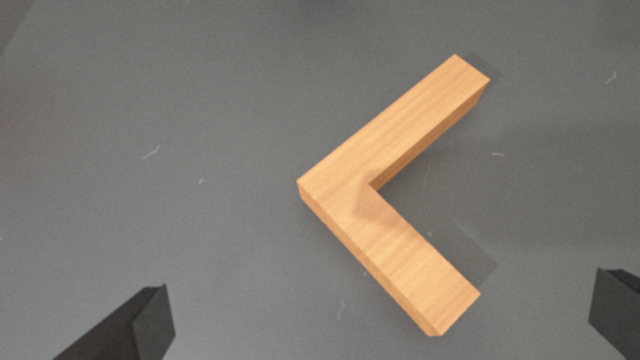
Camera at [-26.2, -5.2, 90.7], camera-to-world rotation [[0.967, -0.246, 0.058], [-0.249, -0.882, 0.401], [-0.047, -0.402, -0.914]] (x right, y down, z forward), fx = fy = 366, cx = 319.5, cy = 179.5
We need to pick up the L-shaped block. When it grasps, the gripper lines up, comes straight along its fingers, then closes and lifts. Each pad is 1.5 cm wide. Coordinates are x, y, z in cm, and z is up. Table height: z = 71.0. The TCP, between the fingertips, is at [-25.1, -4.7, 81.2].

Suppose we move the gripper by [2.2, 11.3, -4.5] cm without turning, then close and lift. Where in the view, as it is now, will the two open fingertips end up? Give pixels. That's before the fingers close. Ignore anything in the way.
[235, 69] and [447, 57]

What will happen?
The fingers miss it, and close on air.

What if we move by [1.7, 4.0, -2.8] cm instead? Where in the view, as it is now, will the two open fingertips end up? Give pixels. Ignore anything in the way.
[239, 192] and [526, 179]

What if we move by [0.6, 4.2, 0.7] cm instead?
[171, 148] and [545, 130]

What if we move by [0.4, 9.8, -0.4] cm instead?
[163, 36] and [445, 20]
